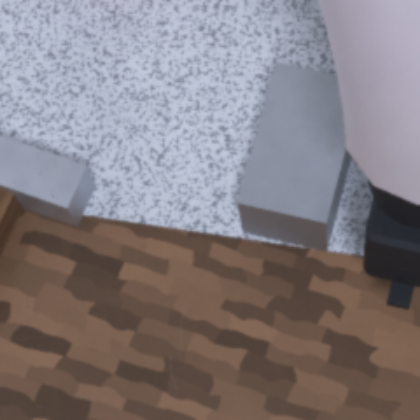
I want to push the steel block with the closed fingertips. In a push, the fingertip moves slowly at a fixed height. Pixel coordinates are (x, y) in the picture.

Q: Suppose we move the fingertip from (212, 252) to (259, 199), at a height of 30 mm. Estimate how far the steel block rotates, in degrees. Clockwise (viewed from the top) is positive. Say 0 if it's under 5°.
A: 0
